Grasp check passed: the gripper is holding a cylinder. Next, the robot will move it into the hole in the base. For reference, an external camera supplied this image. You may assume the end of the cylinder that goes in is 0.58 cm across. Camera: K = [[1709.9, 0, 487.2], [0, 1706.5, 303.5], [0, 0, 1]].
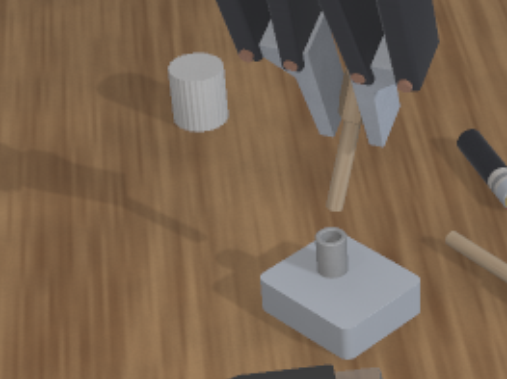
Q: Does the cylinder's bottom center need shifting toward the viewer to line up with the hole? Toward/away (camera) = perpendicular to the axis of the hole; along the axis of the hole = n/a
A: Yes
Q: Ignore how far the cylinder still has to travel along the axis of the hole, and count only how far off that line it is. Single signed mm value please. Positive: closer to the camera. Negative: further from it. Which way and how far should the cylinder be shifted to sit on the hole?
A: 3.1
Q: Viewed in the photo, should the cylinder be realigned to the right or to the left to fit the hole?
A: Left
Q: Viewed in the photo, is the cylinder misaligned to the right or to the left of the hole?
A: Right
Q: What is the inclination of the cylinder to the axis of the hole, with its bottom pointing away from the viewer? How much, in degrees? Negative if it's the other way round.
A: 0
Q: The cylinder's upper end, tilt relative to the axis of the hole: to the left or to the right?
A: Right
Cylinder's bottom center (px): [334, 206]
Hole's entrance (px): [330, 235]
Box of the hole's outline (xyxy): [320, 229, 340, 241]
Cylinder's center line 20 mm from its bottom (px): [344, 158]
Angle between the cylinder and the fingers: 30°
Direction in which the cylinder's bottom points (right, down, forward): [-0.22, 0.77, 0.60]
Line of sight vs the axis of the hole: 53°
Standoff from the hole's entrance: 9.9 mm
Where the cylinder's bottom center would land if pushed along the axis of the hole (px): [335, 230]
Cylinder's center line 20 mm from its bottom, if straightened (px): [332, 158]
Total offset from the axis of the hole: 3.5 mm
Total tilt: 12°
